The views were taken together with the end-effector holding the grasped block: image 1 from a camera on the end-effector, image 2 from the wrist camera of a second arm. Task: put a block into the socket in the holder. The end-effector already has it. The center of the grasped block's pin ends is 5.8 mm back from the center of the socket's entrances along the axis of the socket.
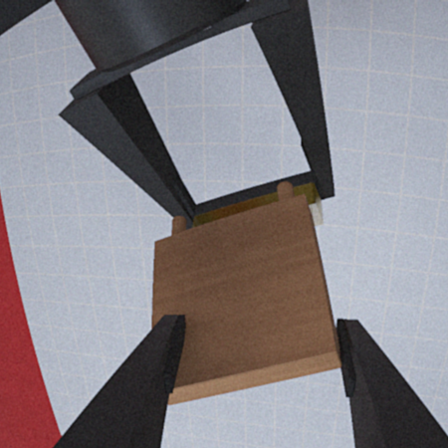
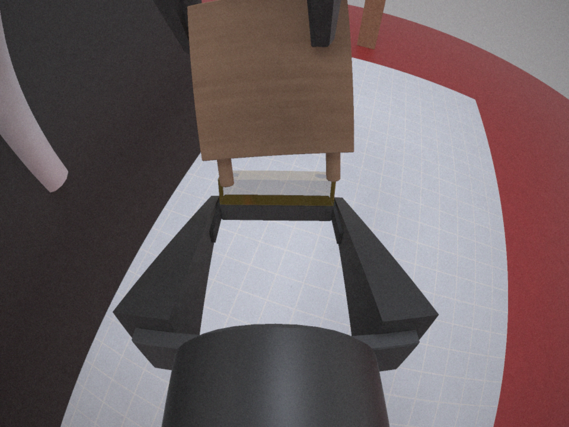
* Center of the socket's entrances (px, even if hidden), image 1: (255, 230)
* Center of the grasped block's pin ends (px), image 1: (230, 202)
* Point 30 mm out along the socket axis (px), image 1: (253, 281)
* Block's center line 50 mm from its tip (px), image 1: (238, 303)
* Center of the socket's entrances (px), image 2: (277, 175)
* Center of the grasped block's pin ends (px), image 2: (279, 182)
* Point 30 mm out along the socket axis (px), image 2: (277, 118)
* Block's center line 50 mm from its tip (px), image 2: (271, 65)
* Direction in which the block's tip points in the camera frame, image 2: [0.06, 0.91, 0.40]
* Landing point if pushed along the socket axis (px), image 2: (279, 194)
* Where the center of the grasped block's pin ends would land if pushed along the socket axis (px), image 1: (231, 193)

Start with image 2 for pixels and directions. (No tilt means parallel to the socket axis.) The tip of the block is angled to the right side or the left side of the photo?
It is angled to the right side.

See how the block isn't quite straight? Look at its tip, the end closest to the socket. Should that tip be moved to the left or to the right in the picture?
Left

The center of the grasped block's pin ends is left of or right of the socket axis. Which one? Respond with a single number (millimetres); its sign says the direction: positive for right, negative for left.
+1.3

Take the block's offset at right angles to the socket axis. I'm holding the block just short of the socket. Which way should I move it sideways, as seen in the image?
Left.

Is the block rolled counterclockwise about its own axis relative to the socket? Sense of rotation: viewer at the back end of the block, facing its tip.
No

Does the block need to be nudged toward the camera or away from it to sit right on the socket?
Away from it

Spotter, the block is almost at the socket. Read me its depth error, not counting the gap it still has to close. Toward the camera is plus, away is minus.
+24.3 mm

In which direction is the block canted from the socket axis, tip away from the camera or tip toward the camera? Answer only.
Toward

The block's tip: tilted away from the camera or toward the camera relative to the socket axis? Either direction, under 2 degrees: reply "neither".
Toward

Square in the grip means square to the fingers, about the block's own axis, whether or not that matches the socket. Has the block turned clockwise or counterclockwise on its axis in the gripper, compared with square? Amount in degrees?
Counterclockwise, 19 degrees
